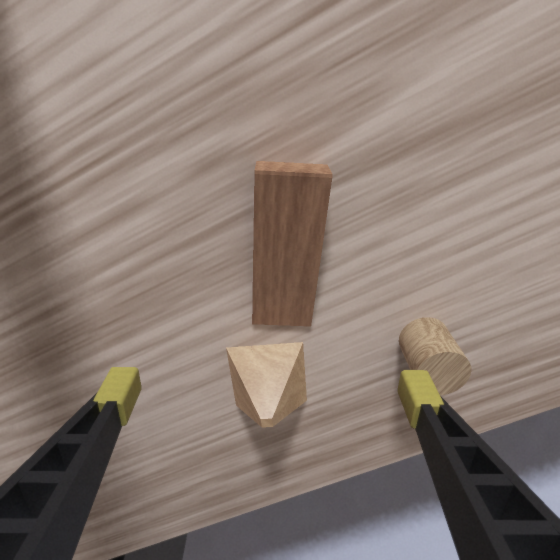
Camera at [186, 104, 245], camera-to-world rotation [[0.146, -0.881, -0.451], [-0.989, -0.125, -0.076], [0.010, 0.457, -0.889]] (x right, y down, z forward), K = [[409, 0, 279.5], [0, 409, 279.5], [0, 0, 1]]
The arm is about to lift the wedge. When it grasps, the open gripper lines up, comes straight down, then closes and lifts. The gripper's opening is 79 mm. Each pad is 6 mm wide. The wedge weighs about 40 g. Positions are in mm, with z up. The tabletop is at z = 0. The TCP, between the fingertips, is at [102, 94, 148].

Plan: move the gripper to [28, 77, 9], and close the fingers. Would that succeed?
No

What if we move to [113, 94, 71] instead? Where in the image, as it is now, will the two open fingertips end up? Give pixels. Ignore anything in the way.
[189, 248] and [360, 251]
